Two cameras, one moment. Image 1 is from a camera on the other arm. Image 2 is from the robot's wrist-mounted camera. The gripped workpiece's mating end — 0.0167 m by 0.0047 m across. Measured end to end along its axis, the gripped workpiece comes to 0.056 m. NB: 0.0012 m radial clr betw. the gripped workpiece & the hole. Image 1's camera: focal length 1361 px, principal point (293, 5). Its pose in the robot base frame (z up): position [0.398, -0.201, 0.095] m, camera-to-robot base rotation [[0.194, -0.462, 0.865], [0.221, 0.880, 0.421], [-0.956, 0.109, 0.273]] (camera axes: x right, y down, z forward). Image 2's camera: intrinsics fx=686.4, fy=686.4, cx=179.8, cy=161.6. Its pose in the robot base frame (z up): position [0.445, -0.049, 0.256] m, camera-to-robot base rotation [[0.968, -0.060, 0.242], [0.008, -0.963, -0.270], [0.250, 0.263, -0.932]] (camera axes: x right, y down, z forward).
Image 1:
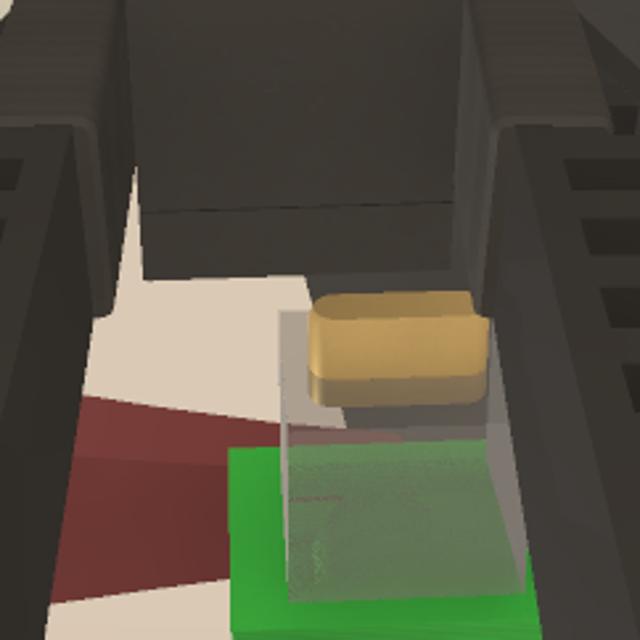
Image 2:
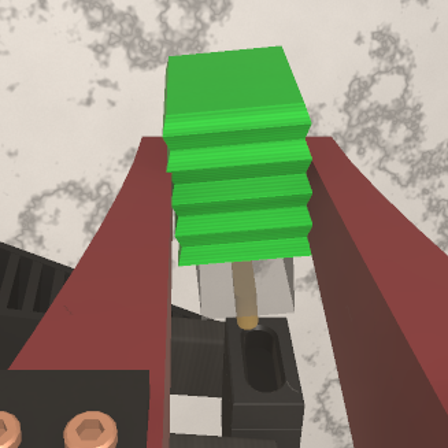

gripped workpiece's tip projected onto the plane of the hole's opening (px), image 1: (400, 247)
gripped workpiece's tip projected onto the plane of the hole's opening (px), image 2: (244, 327)
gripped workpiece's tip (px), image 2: (245, 305)

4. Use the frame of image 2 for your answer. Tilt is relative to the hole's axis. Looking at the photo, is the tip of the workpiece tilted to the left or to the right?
To the right.
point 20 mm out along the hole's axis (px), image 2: (267, 284)

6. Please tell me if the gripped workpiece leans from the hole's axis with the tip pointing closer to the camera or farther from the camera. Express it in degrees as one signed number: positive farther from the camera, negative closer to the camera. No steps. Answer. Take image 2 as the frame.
+1
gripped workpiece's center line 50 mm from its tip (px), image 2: (231, 105)
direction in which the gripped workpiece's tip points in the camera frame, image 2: [0.10, 0.88, 0.47]

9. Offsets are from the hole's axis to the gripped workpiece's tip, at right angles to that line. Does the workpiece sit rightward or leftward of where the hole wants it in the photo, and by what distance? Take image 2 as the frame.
Leftward, 4.5 mm

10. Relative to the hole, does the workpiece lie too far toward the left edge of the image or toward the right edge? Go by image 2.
It lies too far toward the left edge.
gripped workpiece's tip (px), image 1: (399, 305)
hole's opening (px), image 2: (262, 356)

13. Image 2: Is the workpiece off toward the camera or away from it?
away

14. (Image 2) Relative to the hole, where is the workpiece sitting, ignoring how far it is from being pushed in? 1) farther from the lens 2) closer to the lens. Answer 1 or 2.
1
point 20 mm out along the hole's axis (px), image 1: (294, 402)
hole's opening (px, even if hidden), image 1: (293, 230)
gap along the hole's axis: 6.4 mm
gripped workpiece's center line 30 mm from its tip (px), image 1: (393, 569)

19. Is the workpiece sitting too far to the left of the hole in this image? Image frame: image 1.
No

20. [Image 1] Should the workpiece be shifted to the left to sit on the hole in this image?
Yes
